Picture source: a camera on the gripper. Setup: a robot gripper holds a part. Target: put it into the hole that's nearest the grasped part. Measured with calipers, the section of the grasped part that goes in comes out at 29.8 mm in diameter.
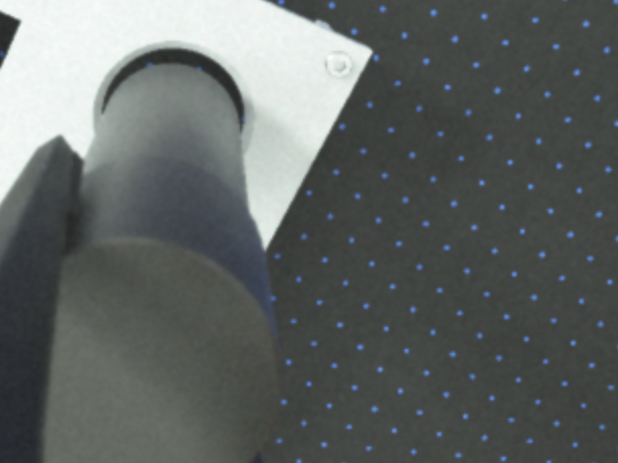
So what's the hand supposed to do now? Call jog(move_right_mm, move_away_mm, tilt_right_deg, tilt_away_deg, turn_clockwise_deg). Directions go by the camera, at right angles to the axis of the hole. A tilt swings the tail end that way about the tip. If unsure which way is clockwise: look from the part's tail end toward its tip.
jog(0.6, -0.3, 3, 4, 0)
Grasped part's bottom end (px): (170, 130)
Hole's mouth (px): (173, 119)
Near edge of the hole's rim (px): (171, 49)
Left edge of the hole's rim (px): (100, 120)
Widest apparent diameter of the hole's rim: 145 px
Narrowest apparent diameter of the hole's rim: 136 px
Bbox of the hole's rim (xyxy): [100, 49, 245, 186]
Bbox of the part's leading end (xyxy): [102, 63, 239, 195]
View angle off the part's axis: 17 degrees
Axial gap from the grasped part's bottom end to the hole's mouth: 6 mm
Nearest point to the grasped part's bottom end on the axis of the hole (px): (173, 128)
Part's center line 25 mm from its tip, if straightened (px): (171, 177)
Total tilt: 5 degrees
